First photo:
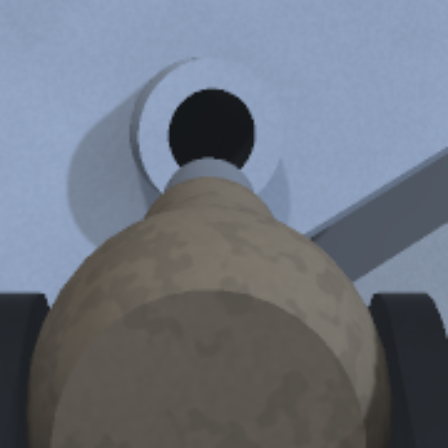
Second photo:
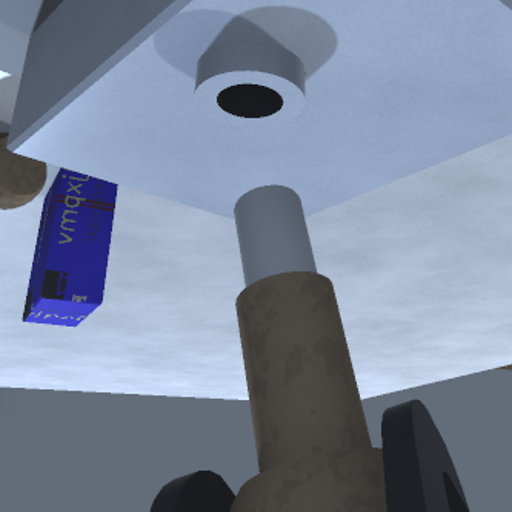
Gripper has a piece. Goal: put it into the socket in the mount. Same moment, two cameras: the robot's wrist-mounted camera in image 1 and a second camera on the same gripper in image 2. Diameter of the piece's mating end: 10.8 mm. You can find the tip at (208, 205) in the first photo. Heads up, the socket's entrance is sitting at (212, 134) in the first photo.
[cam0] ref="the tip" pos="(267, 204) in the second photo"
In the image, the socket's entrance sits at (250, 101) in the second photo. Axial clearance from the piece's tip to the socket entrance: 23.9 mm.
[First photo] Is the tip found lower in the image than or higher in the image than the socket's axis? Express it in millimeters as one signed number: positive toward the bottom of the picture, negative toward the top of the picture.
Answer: +6
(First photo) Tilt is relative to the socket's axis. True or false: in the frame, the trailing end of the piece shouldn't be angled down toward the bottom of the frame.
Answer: True
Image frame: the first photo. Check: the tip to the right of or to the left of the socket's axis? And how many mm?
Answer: Left, 7 mm
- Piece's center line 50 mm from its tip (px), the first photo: (208, 400)
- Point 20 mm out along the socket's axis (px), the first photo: (254, 147)
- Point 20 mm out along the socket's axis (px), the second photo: (245, 200)
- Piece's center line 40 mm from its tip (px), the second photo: (316, 462)
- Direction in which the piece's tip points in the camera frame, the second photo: [-0.20, -0.78, 0.60]
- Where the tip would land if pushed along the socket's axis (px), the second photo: (270, 78)
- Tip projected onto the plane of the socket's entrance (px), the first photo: (164, 180)
